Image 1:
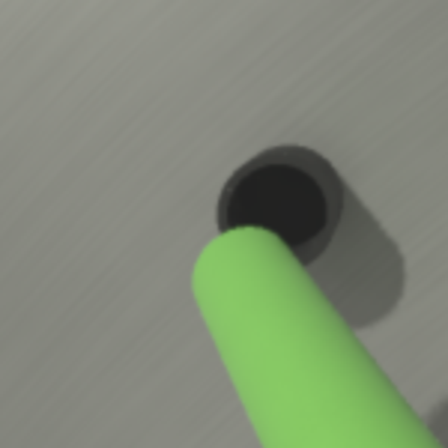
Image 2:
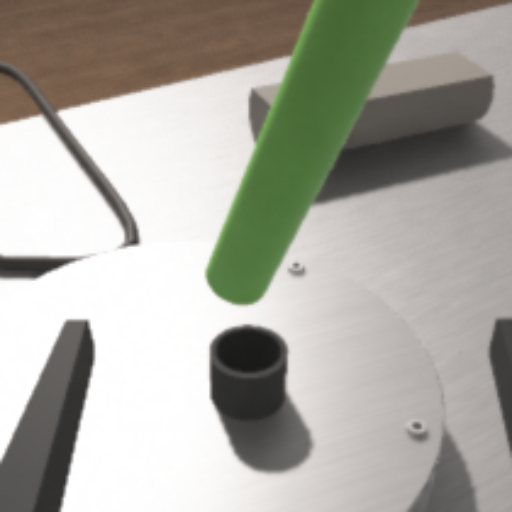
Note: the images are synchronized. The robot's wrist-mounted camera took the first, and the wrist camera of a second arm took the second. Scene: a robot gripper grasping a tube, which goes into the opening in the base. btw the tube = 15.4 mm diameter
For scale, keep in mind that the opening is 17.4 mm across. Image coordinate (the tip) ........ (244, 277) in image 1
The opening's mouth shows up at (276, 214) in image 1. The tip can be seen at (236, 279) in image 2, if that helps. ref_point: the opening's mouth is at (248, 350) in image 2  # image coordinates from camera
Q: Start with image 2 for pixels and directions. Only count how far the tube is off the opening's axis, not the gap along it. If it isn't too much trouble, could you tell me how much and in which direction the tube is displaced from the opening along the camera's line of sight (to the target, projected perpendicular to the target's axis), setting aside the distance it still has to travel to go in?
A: 4.2 mm toward the camera
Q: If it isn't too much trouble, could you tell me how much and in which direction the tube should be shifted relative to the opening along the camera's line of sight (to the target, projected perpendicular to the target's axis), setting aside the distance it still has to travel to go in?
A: 4.2 mm away from the camera
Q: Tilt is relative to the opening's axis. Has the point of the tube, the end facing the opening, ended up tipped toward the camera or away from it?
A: Away from it
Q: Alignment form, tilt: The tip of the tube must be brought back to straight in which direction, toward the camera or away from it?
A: The tip must be brought back 14° toward the camera.
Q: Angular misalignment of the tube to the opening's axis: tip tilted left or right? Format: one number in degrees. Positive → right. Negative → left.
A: -16
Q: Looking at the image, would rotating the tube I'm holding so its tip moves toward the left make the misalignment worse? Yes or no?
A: Yes
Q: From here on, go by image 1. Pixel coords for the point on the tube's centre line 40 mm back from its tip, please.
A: (316, 398)
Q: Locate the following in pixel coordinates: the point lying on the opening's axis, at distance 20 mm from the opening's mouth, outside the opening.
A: (260, 235)
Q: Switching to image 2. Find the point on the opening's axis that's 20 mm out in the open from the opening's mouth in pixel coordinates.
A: (249, 289)
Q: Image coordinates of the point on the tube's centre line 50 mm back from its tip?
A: (310, 118)
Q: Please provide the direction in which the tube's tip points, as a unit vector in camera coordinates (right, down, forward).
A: [-0.34, 0.50, 0.80]
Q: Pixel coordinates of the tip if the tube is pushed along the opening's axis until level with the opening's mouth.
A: (236, 361)
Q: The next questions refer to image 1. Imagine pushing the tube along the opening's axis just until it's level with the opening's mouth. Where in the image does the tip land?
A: (267, 242)
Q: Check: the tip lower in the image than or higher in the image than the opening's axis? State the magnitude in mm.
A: lower, 4.9 mm
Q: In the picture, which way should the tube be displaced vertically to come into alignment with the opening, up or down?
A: Up
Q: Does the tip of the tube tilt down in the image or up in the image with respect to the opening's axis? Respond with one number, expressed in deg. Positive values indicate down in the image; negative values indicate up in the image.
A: -9
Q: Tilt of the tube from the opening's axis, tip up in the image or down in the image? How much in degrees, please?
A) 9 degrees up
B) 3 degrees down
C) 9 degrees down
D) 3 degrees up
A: A
